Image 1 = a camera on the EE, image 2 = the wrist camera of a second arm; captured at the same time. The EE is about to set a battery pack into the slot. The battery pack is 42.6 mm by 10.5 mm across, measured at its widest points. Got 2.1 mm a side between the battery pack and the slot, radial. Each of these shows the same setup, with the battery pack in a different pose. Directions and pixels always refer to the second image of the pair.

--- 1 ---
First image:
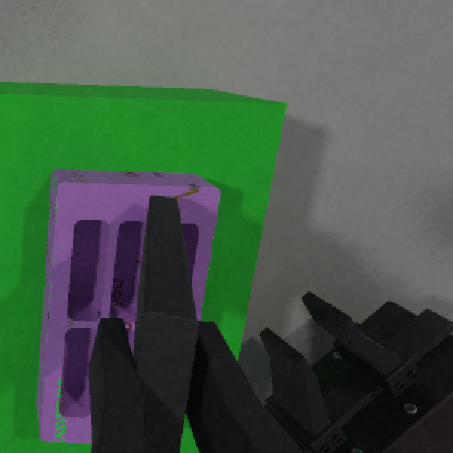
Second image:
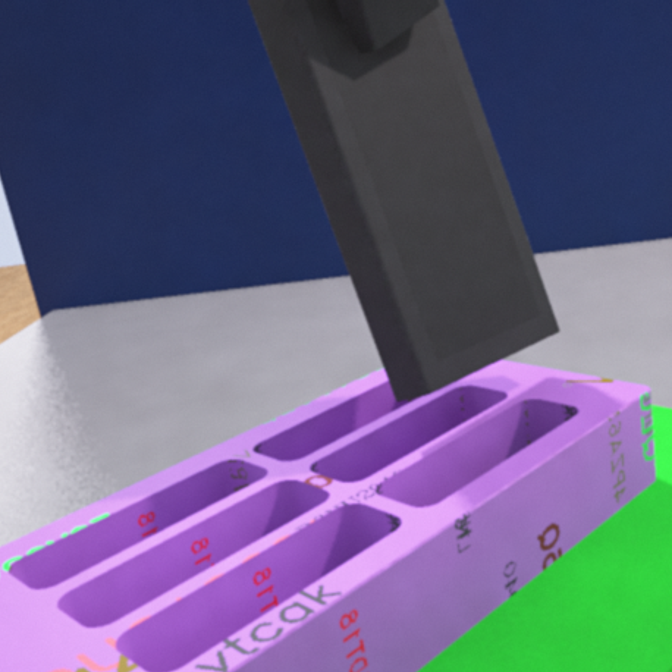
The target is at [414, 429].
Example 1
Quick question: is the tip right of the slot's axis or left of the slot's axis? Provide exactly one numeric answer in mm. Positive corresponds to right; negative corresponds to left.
15.7
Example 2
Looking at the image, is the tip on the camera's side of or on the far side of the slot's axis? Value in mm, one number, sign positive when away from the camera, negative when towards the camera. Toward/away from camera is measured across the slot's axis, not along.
7.1
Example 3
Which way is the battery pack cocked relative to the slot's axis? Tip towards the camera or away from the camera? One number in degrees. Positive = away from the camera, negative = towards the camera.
-14
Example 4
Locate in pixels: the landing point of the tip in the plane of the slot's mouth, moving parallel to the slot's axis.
[487, 405]
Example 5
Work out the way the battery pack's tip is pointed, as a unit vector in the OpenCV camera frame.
[0.34, 0.94, 0.08]

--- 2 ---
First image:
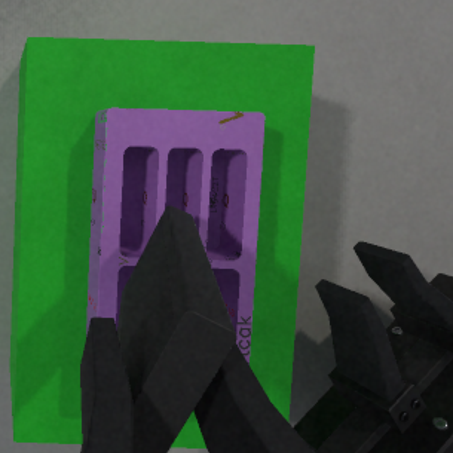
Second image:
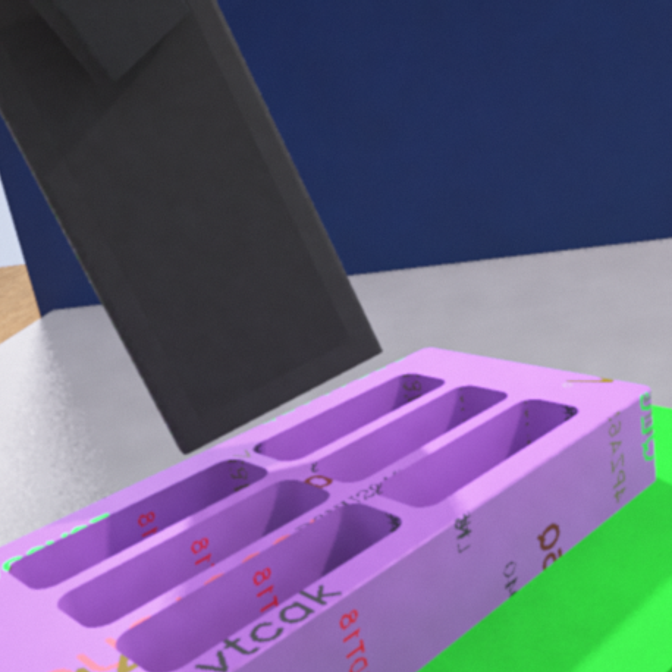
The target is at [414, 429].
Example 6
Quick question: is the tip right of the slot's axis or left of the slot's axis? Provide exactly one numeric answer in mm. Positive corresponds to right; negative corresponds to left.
-24.4
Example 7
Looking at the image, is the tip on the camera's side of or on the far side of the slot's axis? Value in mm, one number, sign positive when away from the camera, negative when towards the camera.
-0.9
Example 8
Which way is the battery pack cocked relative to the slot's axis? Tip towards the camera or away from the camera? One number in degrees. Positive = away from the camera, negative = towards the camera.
-11
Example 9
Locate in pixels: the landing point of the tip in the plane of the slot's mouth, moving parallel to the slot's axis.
[294, 453]
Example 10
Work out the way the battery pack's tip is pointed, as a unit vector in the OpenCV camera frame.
[0.42, 0.89, 0.18]

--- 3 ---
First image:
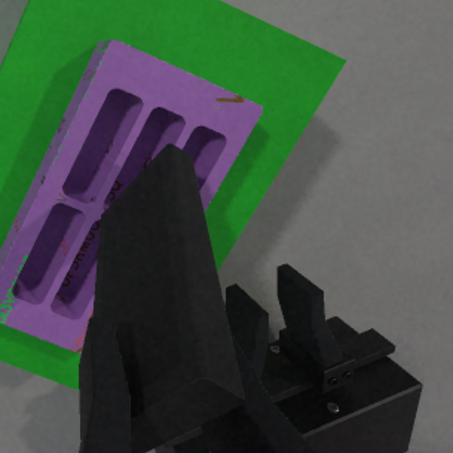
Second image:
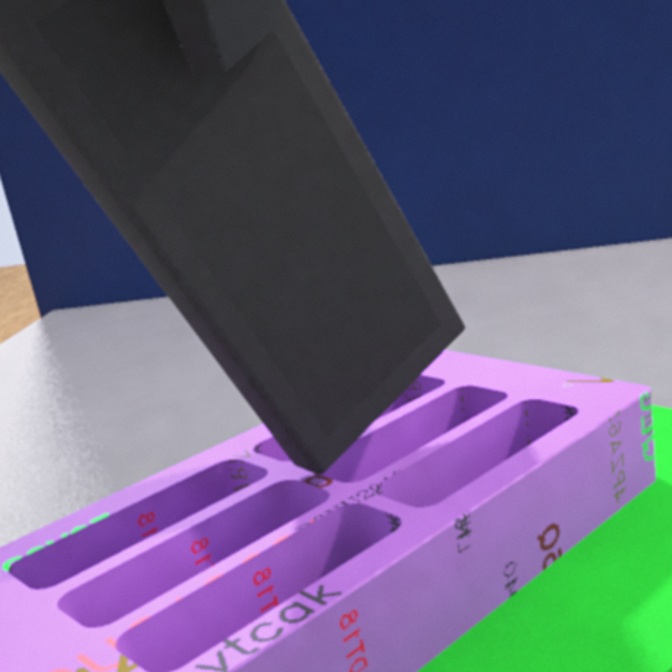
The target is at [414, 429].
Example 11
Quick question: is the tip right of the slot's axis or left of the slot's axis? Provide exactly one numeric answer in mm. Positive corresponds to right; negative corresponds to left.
-5.1
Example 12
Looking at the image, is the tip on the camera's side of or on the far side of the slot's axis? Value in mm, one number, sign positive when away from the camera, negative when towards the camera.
-4.5
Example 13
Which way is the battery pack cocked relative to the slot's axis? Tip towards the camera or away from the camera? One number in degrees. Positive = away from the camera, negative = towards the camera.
11
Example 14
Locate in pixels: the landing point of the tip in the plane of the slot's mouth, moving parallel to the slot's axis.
[390, 442]
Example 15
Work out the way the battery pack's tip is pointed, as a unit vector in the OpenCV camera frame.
[0.44, 0.75, 0.50]
